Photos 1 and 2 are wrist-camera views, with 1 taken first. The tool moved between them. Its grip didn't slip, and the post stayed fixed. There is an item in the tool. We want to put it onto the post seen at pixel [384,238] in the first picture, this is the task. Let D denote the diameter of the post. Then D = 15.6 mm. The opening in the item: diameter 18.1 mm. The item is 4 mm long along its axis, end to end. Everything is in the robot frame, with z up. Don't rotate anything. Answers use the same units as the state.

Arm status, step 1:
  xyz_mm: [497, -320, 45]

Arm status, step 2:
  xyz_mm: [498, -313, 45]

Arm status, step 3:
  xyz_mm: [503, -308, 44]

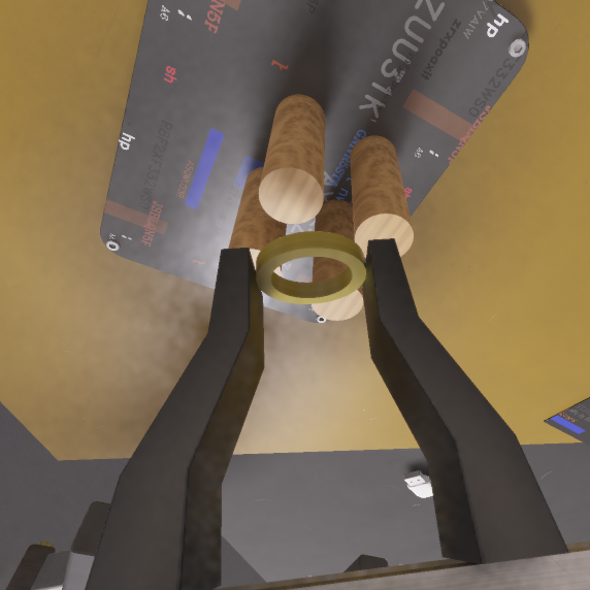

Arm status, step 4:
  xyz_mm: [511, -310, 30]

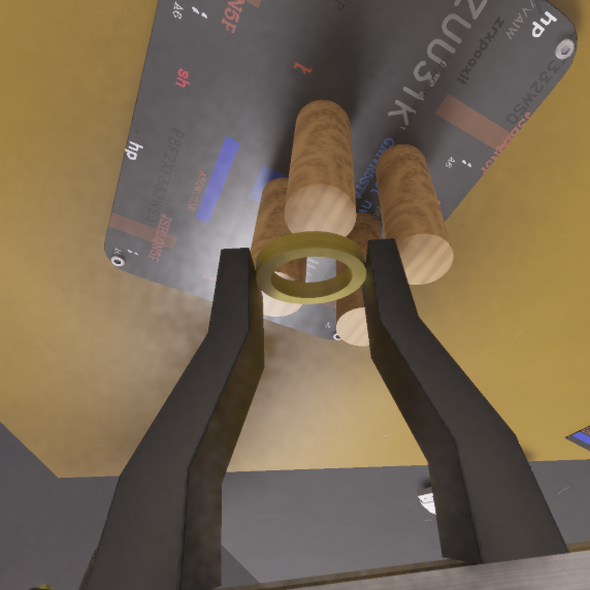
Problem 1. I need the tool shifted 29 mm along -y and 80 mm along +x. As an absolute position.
[591, -339, 30]
